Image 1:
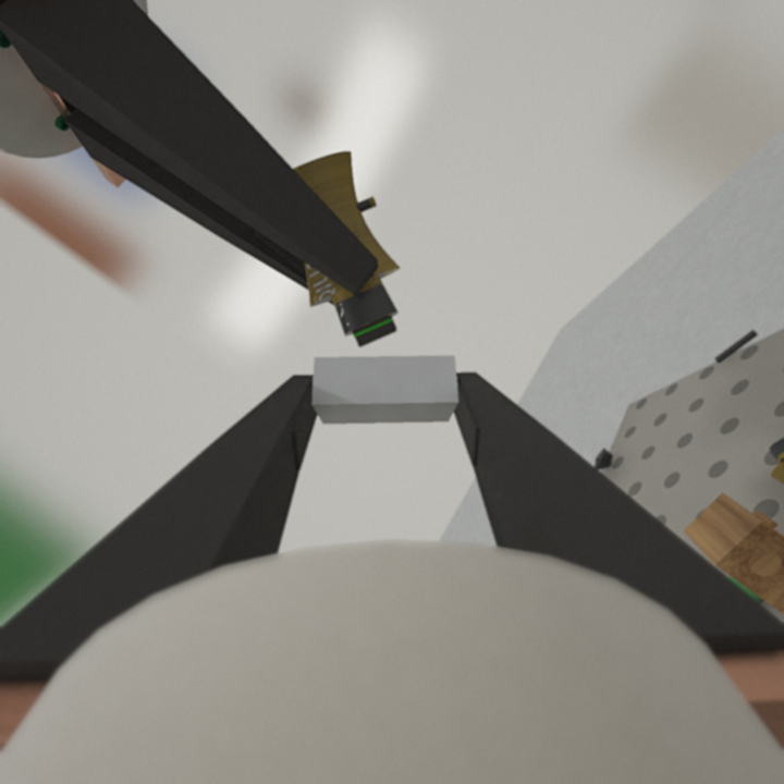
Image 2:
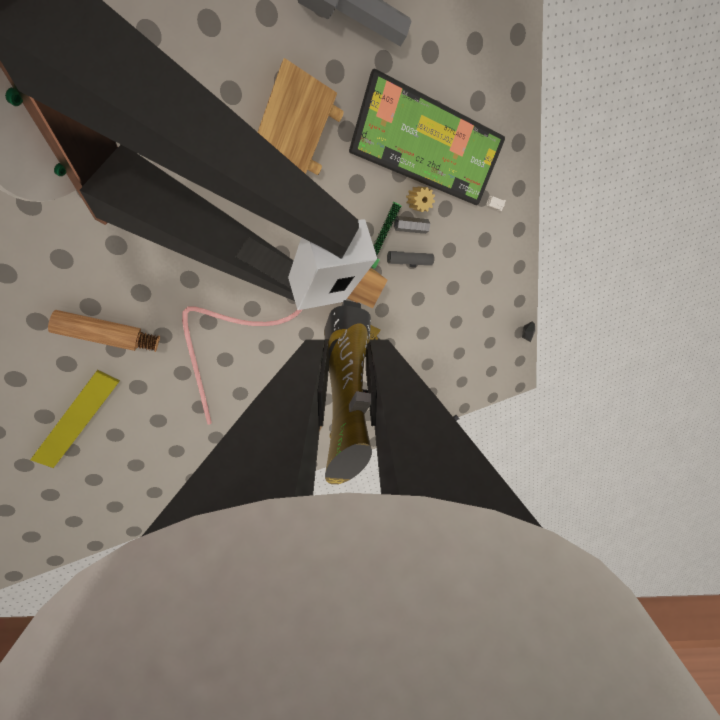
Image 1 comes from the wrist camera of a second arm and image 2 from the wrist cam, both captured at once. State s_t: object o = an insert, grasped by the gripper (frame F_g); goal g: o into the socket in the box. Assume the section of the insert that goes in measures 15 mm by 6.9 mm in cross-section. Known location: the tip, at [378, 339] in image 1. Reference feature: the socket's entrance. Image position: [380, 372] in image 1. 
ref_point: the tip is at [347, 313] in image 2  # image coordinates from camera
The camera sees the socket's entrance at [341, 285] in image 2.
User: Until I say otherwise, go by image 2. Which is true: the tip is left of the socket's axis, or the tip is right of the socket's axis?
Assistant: left

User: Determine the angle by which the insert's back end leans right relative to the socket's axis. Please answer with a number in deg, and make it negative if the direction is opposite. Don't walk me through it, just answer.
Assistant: -12

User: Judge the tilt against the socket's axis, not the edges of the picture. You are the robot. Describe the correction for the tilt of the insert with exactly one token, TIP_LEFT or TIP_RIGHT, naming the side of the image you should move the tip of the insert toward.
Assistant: TIP_LEFT

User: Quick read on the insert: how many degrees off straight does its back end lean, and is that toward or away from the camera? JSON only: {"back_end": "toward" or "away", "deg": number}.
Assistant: {"back_end": "toward", "deg": 30}

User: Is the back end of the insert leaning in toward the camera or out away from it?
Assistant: toward

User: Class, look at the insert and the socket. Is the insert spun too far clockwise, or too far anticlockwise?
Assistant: clockwise

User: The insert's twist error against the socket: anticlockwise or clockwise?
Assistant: The twist error is clockwise.

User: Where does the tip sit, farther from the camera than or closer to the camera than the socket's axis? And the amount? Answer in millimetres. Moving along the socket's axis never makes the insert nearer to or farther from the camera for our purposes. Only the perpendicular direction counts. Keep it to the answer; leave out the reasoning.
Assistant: closer, 1.2 mm

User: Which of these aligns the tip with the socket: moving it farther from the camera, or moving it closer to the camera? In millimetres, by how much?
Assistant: farther, 1.2 mm

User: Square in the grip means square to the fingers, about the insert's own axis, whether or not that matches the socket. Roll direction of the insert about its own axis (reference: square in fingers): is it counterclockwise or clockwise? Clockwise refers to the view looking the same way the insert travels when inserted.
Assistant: clockwise

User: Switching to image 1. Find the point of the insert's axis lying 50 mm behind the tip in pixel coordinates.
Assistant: [320, 206]

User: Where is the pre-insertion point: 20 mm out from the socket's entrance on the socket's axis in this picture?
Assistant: [380, 322]

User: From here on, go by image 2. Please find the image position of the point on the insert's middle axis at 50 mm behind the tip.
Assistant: [347, 428]

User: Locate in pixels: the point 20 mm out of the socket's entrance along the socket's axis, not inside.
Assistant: [355, 331]

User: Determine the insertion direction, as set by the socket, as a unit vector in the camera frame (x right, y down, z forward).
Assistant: [-0.28, -0.95, 0.11]

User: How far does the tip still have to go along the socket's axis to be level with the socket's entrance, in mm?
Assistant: 12.2 mm

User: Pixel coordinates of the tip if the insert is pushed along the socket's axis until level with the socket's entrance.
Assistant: [338, 284]

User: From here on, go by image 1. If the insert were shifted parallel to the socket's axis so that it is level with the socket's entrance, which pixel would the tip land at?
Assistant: [378, 371]

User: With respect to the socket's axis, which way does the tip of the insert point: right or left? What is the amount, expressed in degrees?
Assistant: right, 23°

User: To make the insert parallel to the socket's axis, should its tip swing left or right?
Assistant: left

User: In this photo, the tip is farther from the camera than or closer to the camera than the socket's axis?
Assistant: closer

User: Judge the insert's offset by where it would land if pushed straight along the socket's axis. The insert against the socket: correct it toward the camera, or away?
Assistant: away
